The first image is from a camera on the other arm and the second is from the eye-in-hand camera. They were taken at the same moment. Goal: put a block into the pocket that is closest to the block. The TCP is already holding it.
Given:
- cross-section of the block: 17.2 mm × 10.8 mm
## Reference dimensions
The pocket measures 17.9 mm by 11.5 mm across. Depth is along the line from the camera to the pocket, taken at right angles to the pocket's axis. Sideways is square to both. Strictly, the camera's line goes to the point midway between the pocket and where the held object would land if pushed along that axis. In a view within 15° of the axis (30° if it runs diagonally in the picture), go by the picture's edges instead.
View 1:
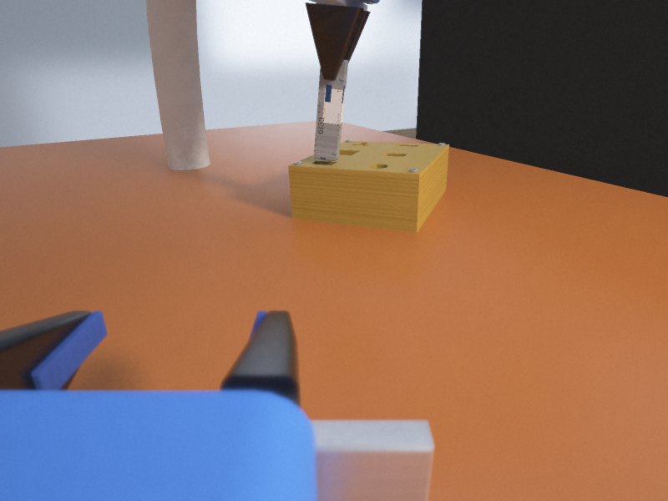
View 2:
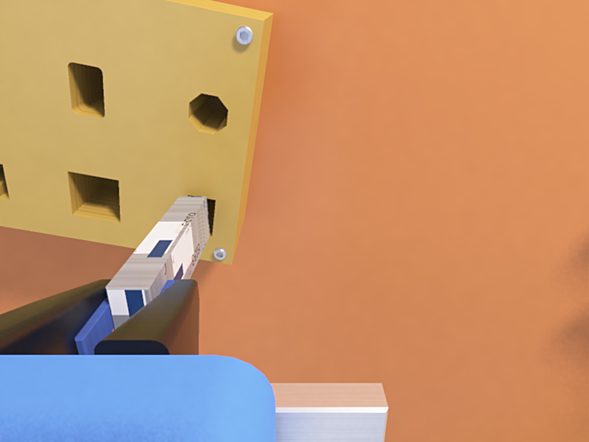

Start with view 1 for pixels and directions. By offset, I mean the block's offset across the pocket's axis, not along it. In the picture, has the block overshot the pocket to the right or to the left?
It has overshot to the right.
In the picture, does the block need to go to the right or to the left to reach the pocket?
It needs to go to the left.
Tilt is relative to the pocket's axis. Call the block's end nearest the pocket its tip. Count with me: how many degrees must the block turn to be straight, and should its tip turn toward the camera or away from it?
4 degrees, toward the camera.
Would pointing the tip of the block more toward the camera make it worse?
No
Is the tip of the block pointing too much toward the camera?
No
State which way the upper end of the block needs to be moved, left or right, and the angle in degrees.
Left, 7 degrees
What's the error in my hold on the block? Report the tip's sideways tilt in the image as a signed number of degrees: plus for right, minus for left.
-7°
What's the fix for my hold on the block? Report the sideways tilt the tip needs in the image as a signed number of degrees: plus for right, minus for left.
7°
